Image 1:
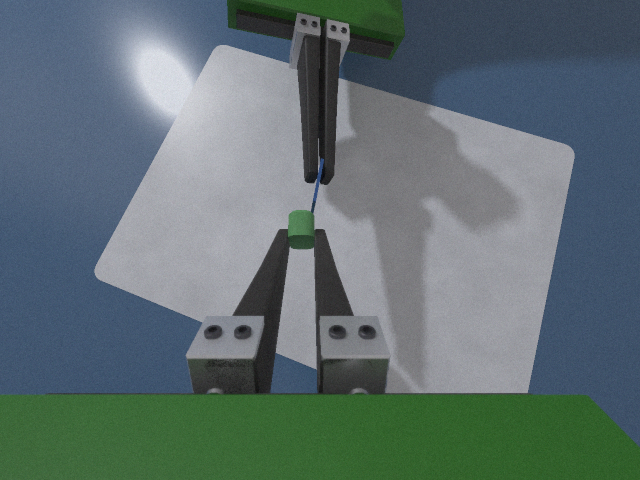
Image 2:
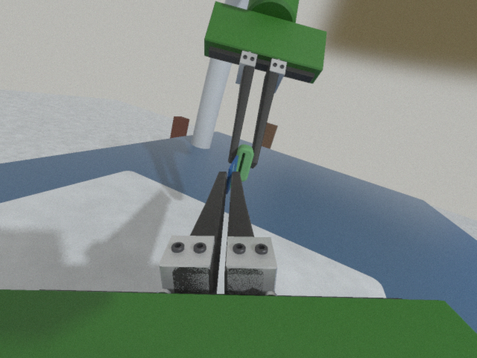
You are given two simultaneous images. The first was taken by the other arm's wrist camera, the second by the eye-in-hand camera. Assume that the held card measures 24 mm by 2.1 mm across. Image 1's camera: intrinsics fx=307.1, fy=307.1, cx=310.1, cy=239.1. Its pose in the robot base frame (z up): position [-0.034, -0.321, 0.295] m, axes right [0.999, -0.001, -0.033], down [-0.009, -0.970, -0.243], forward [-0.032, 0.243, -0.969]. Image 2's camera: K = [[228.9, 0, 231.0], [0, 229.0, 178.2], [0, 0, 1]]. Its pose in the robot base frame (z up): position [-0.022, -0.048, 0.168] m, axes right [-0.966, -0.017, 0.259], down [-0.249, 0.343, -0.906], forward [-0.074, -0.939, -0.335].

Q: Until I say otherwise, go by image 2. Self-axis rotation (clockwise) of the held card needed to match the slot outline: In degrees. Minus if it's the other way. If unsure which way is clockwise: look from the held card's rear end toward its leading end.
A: +4

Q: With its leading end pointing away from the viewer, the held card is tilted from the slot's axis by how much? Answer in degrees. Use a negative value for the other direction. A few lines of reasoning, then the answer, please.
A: Leading end at (235, 167)
30 mm back along its center line: (228, 180)
If it were straight, that would be at (235, 178)
The difference has a component of 2.3 px away from the viewer
At about 1.13 px/mm, that's 2.3 / 1.13 = 2.0 mm
Its rear end leans asin(2.0 / 30) = 4° that way, so its leading end points toward the viewer
So: -4

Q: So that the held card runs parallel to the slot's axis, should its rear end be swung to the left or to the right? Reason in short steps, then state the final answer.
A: Leading end at (235, 167)
30 mm back along its center line: (228, 180)
If it were straight, that would be at (235, 178)
The difference has a component of 7.1 px to the left
At about 1.21 px/mm, that's 7.1 / 1.21 = 5.9 mm
Its rear end leans asin(5.9 / 30) = 11° that way, so its leading end points to the right
So: Right

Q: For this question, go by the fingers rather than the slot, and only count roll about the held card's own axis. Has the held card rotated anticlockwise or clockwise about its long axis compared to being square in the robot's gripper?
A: Clockwise

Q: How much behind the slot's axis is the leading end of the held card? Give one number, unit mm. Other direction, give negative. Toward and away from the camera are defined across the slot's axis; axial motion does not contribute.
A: -0.3

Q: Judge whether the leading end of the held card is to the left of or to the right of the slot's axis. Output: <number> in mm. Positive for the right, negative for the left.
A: -5.0

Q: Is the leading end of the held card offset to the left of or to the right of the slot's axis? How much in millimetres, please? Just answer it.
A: Left, 5.0 mm
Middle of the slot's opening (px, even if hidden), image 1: (304, 218)
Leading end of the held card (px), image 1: (312, 209)
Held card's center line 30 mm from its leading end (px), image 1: (320, 171)
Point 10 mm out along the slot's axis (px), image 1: (304, 204)
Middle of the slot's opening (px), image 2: (240, 165)
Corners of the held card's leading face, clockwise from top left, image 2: (236, 155), (238, 155), (234, 178), (232, 178)
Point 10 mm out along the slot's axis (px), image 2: (241, 168)
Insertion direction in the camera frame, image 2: [0.02, -0.37, 0.93]
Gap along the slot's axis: 6.3 mm
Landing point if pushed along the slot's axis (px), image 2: (235, 165)
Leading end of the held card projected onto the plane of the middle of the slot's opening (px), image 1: (312, 219)

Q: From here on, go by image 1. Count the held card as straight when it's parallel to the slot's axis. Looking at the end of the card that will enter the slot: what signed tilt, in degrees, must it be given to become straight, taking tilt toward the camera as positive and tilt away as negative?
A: -7°
